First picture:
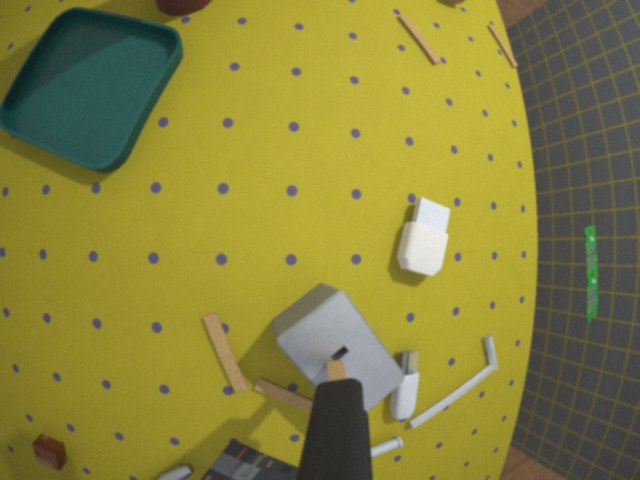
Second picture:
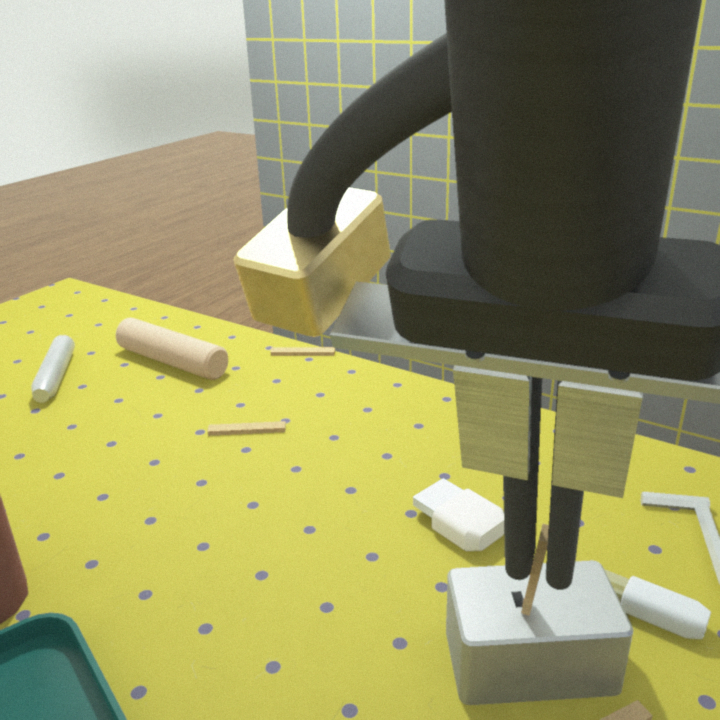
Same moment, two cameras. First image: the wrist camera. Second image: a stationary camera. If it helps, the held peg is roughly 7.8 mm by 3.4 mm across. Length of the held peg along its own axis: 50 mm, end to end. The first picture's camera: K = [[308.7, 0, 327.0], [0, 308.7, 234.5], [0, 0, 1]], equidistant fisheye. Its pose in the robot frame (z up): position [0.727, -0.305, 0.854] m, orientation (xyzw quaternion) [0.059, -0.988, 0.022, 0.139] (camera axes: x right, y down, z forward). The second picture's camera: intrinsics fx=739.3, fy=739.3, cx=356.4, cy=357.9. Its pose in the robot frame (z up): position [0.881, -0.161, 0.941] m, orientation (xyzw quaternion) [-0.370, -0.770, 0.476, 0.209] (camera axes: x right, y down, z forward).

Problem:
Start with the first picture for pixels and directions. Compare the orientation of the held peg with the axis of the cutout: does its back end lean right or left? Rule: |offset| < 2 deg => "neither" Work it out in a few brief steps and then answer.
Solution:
Leading end at (335, 363)
10 mm back along its center line: (337, 374)
If it were straight, that would be at (341, 371)
The difference has a component of 4.4 px left
At about 2.09 px/mm, that's 4.4 / 2.09 = 2.1 mm
Its back end leans asin(2.1 / 10) = 12° that way, so its leading end points right
=> Left

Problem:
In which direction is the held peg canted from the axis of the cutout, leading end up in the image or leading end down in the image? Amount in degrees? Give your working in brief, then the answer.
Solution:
Leading end at (335, 363)
10 mm back along its center line: (337, 374)
If it were straight, that would be at (341, 371)
The difference has a component of 2.8 px down in the image
At about 1.93 px/mm, that's 2.8 / 1.93 = 1.5 mm
Its back end leans asin(1.5 / 10) = 9° that way, so its leading end points up in the image
=> 9 deg up

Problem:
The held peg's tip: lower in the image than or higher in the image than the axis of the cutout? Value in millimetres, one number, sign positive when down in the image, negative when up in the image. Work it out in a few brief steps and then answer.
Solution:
Leading end at (335, 363), cutout at (339, 353)
Gap along the axis ≈ 1.2 mm
Pushed straight in, it lands at (334, 362)
Its miss has a component of 8.5 px down in the image
Scale that way ≈ 1.85 px/mm
Offset = 8.5 / 1.85 = 4.6 mm
=> 4.6

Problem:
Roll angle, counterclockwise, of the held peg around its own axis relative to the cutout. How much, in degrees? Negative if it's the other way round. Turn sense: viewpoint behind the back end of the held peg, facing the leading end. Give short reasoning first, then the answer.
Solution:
Across its leading end, its midline runs from (327, 365) to (342, 362)
Matched to the cutout, that would run from (328, 367) to (341, 359)
So it's rolled about 24° clockwise
=> -24
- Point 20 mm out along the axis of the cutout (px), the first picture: (354, 368)
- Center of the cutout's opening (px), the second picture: (518, 599)
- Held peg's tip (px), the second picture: (527, 606)
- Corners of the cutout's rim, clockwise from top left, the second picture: (510, 591), (521, 591), (526, 607), (515, 607)
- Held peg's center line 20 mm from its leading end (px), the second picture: (533, 578)
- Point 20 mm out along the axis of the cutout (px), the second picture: (522, 561)
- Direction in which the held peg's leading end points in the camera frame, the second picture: [0.02, 0.74, 0.67]
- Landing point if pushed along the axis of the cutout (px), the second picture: (526, 608)

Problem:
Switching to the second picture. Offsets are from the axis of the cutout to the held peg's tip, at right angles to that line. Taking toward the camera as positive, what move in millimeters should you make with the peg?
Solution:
-4.1 mm
